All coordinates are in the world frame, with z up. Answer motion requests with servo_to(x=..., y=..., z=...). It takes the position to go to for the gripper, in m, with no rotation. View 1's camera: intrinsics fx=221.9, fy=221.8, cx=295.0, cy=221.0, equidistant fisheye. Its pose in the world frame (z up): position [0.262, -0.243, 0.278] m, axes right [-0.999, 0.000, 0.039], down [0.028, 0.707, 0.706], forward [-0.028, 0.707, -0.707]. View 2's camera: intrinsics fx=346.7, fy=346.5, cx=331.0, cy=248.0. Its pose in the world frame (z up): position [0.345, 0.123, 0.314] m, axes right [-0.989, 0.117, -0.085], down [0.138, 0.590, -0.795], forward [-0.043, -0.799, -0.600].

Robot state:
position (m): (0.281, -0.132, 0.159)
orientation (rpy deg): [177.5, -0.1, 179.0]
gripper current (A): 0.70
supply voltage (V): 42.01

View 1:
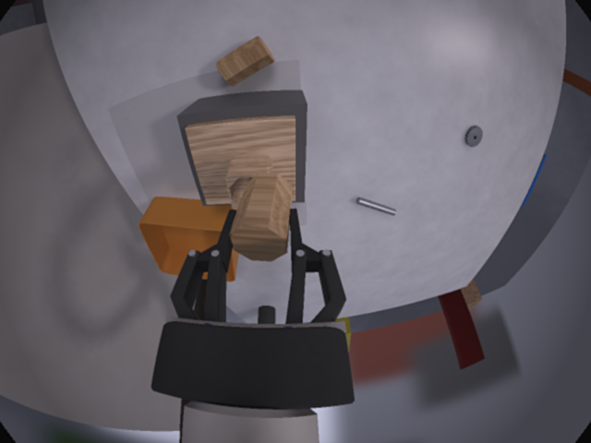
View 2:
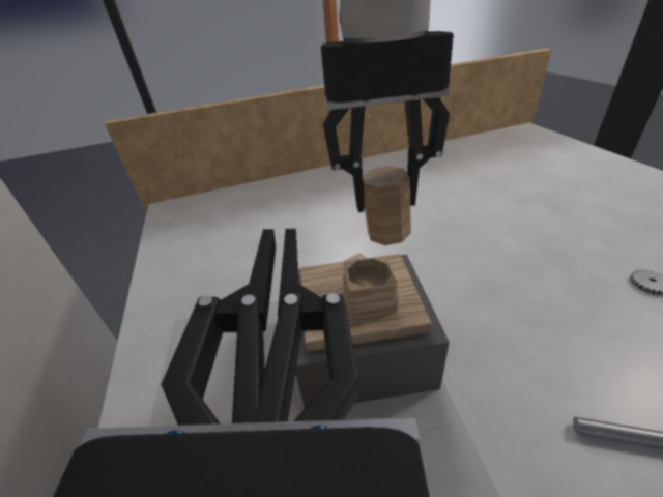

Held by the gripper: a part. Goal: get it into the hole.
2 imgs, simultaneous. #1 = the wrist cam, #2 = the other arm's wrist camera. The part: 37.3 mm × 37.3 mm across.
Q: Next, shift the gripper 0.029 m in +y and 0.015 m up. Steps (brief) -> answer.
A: Now at (0.281, -0.132, 0.159)
Move by (0.000, 0.029, 0.015)
x: 0.281 + 0.000 = 0.281
y: -0.132 + 0.029 = -0.103
z: 0.159 + 0.015 = 0.174
Answer: servo_to(x=0.281, y=-0.103, z=0.174)
